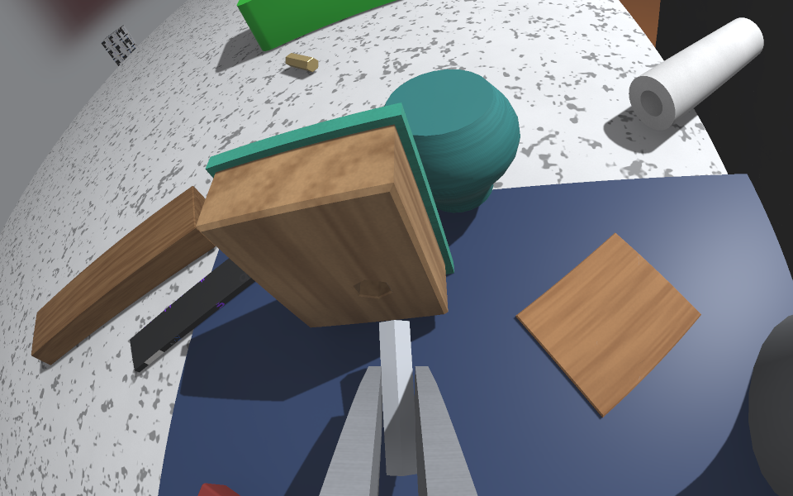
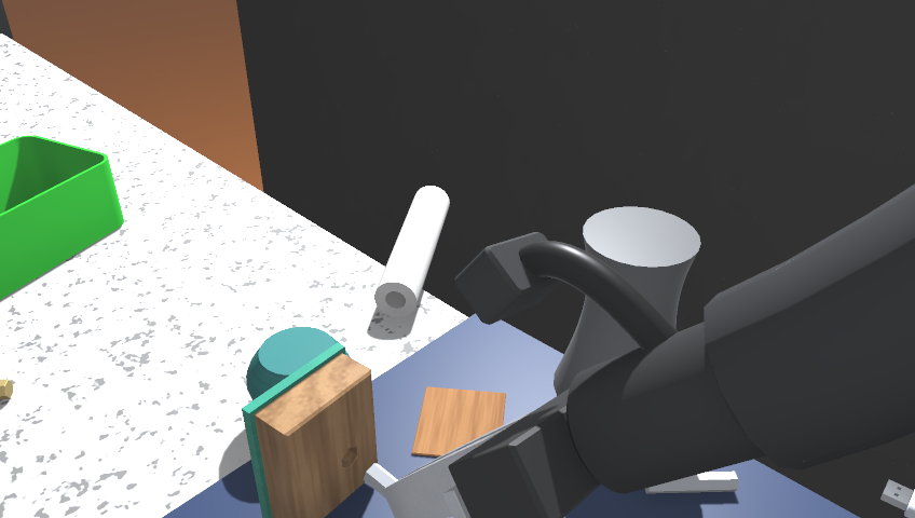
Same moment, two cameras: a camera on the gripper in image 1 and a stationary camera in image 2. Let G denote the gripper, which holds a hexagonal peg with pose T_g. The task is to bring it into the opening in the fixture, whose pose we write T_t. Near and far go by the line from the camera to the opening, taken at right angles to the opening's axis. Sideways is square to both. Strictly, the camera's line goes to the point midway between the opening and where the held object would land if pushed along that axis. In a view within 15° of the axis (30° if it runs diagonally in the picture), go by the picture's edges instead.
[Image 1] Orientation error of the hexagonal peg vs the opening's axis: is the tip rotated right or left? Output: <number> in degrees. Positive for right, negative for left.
-4
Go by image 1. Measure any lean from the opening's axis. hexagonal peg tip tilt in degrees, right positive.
-4
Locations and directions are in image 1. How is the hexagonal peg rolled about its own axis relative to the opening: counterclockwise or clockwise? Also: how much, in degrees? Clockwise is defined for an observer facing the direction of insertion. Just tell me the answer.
16° clockwise
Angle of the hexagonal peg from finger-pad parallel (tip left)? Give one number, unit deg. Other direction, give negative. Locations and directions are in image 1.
+3
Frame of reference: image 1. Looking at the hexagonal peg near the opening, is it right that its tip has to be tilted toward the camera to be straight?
No
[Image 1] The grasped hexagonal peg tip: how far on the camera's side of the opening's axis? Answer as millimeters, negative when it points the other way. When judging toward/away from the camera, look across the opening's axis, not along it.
-6.2
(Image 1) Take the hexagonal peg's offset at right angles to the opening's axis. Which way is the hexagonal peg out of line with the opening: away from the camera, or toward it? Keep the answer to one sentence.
It is out of line away from the camera.
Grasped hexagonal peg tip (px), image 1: (394, 323)
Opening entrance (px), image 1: (372, 289)
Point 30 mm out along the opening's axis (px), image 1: (368, 386)
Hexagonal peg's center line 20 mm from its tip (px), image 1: (397, 388)
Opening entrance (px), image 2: (350, 457)
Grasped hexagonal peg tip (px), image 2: (370, 471)
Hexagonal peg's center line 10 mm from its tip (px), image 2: (385, 484)
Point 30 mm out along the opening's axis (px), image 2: (396, 488)
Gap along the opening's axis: 8.4 mm
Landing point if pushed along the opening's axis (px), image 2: (358, 463)
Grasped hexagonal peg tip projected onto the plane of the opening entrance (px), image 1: (394, 299)
